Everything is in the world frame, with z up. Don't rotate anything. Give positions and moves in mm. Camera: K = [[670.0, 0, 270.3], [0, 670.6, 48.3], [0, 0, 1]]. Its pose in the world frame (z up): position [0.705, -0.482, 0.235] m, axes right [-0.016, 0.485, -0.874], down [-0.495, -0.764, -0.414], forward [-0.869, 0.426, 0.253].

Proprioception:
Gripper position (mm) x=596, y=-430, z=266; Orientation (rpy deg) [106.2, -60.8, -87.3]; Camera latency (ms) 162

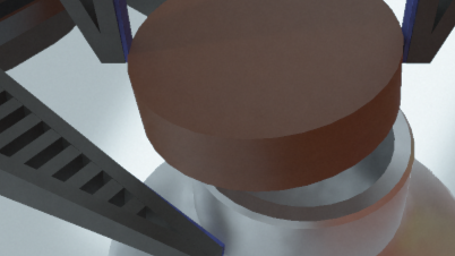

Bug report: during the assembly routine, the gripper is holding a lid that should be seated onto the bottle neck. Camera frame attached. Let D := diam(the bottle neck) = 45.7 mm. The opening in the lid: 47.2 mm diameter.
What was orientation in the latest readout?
[106.2, -60.8, -87.3]
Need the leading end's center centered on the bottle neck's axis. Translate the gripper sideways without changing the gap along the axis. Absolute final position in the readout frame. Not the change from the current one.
x=596, y=-427, z=260
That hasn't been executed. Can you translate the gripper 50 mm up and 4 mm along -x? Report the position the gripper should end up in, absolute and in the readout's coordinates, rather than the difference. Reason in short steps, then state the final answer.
Now at x=596, y=-430, z=266
Move by x=-4, y=0, z=50
x: 596 - 4 = 592
y: -430 + 0 = -430
z: 266 + 50 = 316
Final answer: x=592, y=-430, z=316
